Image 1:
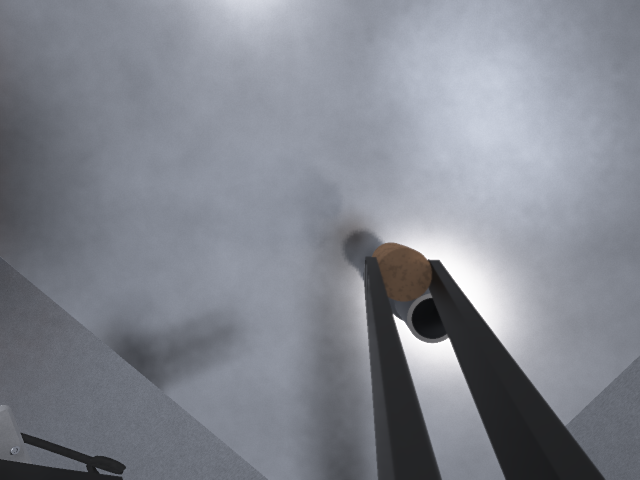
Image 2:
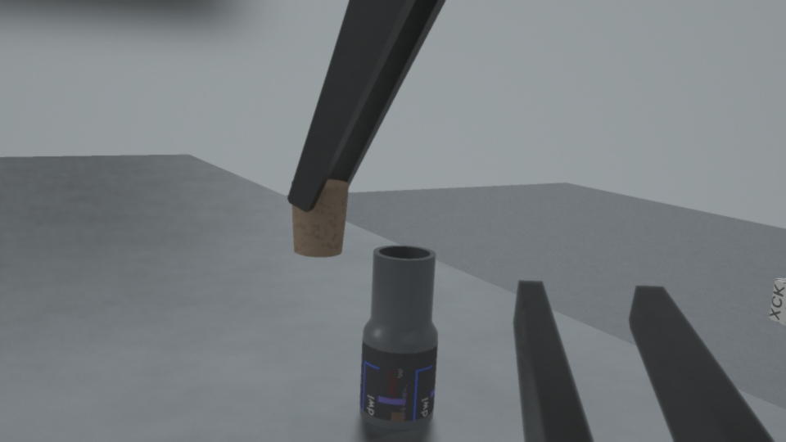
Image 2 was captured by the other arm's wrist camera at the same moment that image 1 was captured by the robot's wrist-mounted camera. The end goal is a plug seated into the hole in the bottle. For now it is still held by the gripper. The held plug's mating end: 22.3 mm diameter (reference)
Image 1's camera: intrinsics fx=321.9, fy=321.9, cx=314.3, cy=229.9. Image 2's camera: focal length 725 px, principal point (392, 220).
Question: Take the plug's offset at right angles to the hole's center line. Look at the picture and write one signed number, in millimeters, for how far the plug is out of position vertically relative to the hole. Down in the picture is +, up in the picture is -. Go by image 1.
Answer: -31.0 mm
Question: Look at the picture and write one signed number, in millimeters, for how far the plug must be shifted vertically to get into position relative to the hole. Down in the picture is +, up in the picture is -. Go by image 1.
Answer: +31.0 mm
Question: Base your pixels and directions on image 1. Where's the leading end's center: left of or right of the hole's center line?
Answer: left
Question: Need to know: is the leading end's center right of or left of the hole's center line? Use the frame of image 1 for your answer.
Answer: left
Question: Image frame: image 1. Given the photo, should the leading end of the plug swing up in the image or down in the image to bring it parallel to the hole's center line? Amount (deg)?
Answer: down, 1 degree
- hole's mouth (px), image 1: (433, 318)
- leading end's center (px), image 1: (390, 261)
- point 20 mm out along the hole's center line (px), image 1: (447, 333)
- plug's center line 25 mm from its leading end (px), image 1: (402, 272)
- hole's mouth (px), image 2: (404, 252)
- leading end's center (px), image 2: (318, 251)
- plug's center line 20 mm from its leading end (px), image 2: (319, 204)
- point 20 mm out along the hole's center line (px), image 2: (406, 207)
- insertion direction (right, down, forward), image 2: [-0.05, 0.98, 0.20]
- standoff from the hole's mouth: 1.9 mm
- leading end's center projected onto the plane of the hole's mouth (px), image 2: (317, 255)
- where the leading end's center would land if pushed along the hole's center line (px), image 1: (389, 260)
